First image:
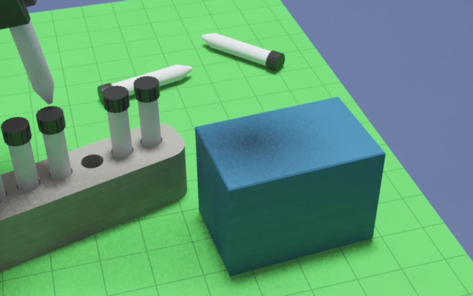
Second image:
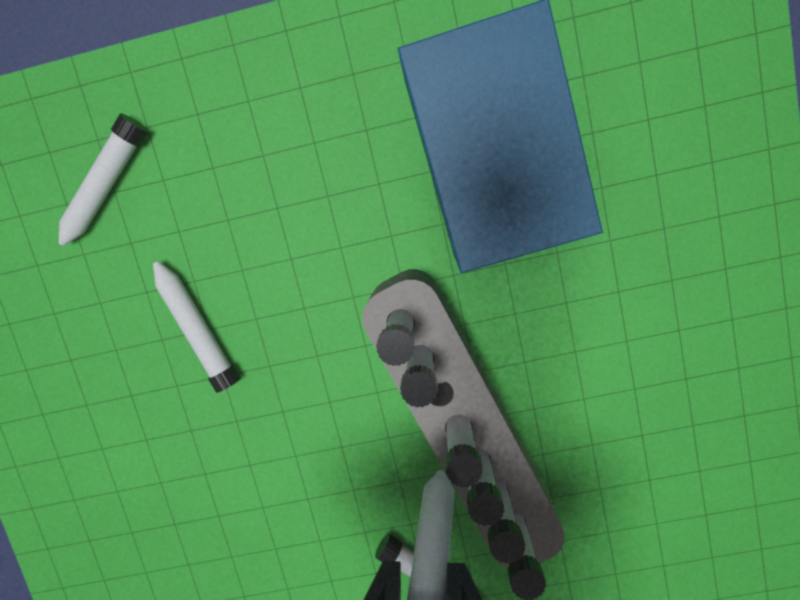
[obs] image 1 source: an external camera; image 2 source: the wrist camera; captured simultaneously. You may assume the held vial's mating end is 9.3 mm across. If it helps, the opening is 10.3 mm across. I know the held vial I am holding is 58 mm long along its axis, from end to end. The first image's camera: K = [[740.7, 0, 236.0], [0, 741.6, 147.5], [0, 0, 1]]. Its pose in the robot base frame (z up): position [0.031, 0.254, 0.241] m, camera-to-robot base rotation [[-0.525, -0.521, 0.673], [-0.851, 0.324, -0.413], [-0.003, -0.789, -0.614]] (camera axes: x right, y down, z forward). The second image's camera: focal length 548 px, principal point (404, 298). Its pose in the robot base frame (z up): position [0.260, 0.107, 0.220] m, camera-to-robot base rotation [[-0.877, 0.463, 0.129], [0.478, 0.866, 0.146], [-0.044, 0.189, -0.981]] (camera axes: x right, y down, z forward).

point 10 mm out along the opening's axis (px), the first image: (89, 144)
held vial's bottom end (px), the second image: (441, 473)
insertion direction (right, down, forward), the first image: [0.00, 0.79, 0.61]
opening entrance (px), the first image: (92, 161)
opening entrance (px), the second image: (439, 393)
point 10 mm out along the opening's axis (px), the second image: (440, 403)
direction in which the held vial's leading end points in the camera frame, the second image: [0.14, -0.37, 0.92]
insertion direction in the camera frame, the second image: [0.04, -0.19, 0.98]
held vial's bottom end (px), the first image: (50, 103)
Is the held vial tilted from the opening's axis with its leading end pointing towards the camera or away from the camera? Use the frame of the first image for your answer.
towards
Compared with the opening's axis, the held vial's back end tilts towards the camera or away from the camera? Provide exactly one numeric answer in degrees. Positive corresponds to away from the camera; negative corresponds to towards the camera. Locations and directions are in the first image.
8
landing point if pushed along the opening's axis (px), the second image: (439, 429)
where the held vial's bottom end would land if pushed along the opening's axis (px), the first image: (61, 162)
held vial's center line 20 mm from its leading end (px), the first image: (34, 61)
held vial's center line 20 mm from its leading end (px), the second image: (435, 520)
